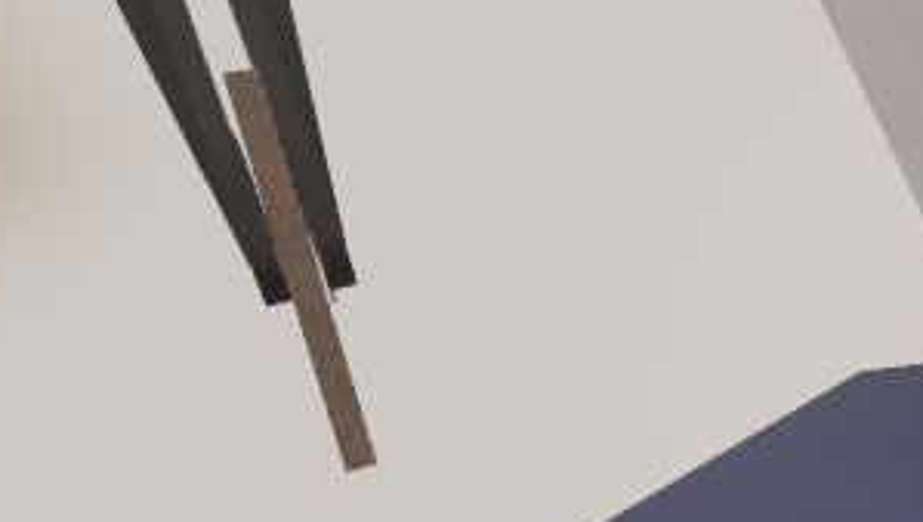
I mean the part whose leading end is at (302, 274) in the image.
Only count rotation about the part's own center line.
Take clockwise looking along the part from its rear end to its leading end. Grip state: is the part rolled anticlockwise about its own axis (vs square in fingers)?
yes
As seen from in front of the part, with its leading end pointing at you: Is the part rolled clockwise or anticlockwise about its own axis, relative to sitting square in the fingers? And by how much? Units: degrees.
clockwise, 2.5 deg
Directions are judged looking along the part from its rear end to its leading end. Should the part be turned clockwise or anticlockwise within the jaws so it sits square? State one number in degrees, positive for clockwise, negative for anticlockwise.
2.5
